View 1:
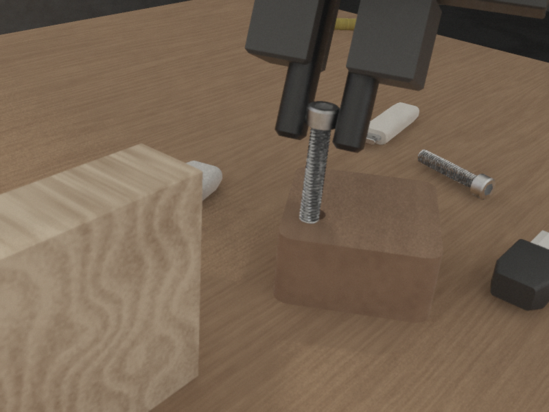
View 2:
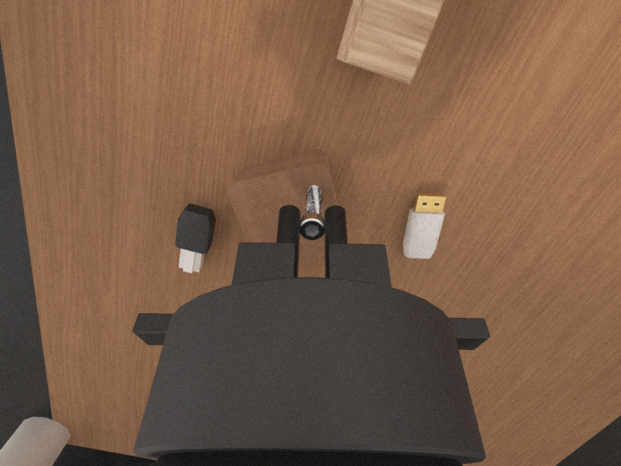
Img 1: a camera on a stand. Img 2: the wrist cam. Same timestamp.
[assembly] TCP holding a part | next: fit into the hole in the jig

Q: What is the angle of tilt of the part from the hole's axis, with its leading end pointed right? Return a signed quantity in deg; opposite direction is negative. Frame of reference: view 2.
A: +1
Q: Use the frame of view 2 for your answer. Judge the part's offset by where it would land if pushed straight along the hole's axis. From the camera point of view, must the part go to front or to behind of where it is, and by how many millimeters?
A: To behind, 4.2 mm
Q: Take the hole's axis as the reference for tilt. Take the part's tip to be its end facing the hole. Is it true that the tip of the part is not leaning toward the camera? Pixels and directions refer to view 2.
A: No
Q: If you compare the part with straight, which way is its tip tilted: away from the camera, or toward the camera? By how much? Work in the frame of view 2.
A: Toward the camera, 2 degrees
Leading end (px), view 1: [308, 219]
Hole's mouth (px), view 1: [313, 213]
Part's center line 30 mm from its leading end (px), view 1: [321, 124]
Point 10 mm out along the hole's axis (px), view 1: [316, 184]
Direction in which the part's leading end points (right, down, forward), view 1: [-0.09, 0.88, 0.46]
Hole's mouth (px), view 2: [314, 199]
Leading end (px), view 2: [314, 190]
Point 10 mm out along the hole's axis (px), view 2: [314, 208]
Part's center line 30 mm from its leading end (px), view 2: [312, 223]
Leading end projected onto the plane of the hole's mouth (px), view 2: [314, 190]
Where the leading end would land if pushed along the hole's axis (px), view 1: [308, 219]
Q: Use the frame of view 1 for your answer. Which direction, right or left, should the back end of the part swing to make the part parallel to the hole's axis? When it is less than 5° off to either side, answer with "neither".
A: neither
